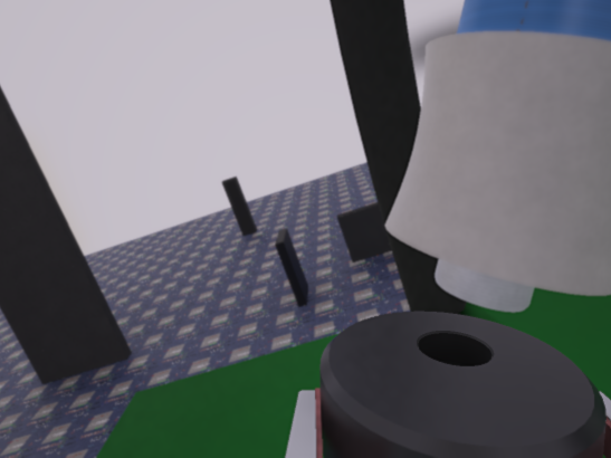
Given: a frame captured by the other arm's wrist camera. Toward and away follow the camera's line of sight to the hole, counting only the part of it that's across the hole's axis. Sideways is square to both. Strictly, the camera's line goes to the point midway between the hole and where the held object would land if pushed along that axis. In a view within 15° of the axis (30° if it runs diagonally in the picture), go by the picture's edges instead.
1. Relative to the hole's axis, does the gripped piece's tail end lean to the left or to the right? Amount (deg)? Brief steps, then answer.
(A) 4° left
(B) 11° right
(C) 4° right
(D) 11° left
Tip at (479, 291)
30 mm back along its center line: (526, 116)
If it were straight, that would be at (488, 113)
The difference has a component of 38.6 px to the right
At about 6.81 px/mm, that's 38.6 / 6.81 = 5.7 mm
Its tail end leans asin(5.7 / 30) = 11° that way, so its tip points to the left
=> B
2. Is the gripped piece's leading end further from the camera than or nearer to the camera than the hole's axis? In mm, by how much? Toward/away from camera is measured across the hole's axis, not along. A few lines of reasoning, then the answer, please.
Tip at (479, 291), hole at (454, 346)
Gap along the axis ≈ 21.0 mm
Pushed straight in, it lands at (473, 406)
Its miss has a component of 54.7 px nearer to the camera
Scale that way ≈ 2.54 px/mm
Offset = 54.7 / 2.54 = 21.5 mm
=> nearer, 21.5 mm
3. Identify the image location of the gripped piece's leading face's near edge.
(480, 305)
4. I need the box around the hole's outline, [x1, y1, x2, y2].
[418, 331, 491, 365]
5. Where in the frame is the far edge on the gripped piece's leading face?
(478, 280)
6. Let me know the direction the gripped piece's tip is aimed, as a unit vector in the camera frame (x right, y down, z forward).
[-0.19, 0.97, 0.15]
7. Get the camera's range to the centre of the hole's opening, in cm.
10.9 cm
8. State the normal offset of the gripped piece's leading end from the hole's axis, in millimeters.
22.0 mm
